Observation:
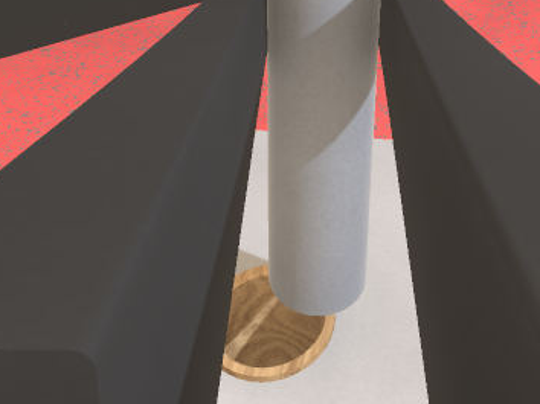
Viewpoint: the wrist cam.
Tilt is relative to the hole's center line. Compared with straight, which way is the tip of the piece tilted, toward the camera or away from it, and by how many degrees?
Away from the camera, 3°
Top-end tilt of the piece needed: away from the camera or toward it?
The top end needs tilting 3° away from the camera.
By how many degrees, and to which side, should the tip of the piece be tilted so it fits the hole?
5° to the right
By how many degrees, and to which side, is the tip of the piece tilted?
5° to the left
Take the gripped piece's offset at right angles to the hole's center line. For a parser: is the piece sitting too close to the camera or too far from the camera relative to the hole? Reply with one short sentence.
It is too close to the camera.
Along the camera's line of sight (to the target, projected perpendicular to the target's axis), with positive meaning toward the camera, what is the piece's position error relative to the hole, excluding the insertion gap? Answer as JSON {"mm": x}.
{"mm": 3.2}
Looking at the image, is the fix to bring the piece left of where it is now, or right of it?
The fix is to bring it left.
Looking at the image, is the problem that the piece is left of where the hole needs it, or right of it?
It's right of it.
